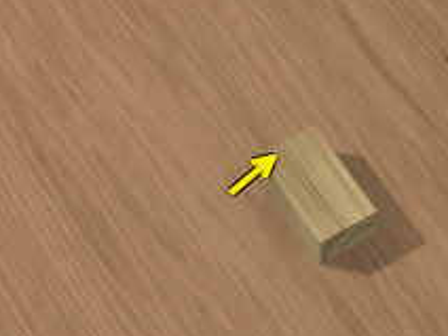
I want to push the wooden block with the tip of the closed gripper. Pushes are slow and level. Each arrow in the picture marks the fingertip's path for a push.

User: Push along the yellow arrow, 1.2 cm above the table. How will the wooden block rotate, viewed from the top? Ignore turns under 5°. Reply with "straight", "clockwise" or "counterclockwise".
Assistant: clockwise
